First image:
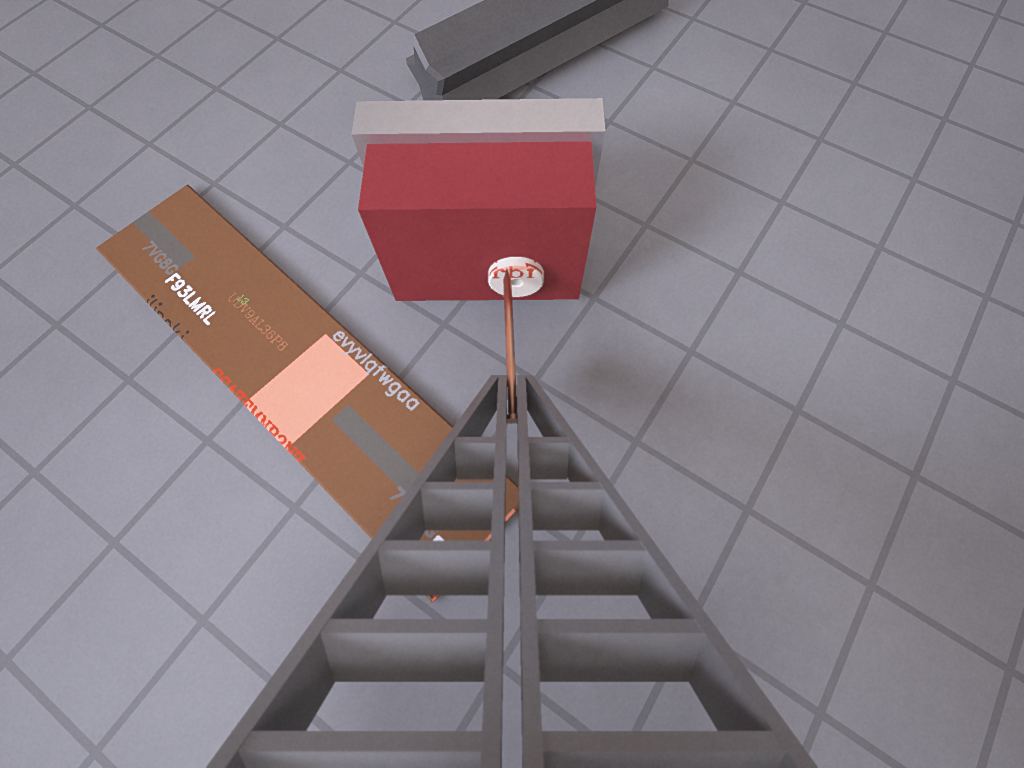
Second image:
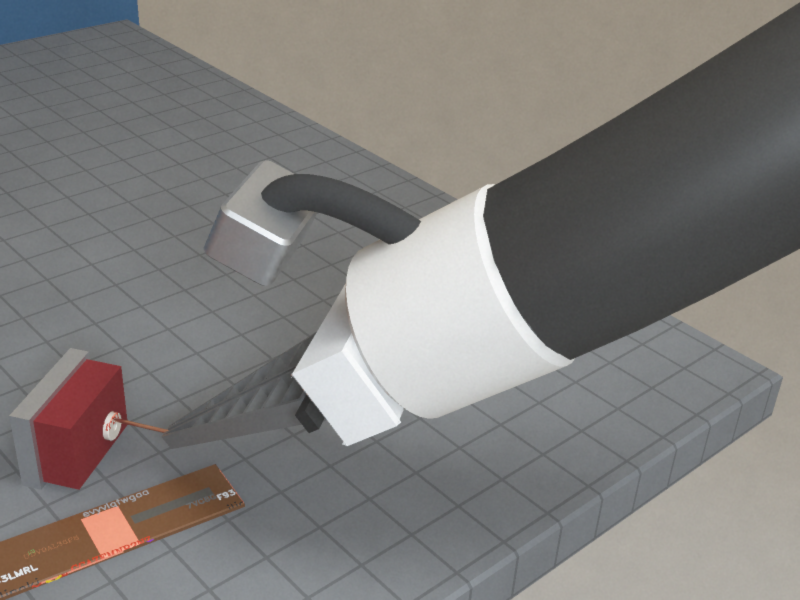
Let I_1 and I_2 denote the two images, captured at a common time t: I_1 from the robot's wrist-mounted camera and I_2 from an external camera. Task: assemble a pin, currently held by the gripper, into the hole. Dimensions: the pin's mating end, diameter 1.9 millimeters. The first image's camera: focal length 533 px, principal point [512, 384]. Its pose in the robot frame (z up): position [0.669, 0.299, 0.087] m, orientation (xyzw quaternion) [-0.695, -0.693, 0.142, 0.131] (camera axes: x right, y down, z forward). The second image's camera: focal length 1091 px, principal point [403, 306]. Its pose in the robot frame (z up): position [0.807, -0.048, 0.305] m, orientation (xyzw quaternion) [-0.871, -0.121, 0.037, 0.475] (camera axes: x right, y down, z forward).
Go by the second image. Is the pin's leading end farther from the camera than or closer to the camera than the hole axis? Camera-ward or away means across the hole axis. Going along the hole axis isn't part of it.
closer
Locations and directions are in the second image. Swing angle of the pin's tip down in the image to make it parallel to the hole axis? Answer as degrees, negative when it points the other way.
+1
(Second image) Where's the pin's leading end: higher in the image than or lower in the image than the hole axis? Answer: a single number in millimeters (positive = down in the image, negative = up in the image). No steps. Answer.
-3.1
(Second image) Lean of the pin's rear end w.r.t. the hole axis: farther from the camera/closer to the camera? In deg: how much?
farther, 4°
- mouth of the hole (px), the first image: [516, 283]
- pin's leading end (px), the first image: [506, 268]
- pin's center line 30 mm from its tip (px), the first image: [512, 396]
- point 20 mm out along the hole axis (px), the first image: [516, 360]
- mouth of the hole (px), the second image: [115, 426]
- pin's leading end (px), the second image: [112, 418]
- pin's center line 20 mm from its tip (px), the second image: [154, 428]
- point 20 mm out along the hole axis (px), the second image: [155, 435]
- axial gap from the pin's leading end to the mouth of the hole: 0.2 mm
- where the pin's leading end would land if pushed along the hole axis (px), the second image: [111, 418]
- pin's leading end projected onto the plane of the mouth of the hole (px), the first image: [506, 268]
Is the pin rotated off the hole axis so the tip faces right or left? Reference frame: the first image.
left
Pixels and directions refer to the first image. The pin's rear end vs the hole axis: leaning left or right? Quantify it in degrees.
right, 2°
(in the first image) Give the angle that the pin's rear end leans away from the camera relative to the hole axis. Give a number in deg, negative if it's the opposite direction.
+4
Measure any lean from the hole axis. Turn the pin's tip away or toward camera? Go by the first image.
away
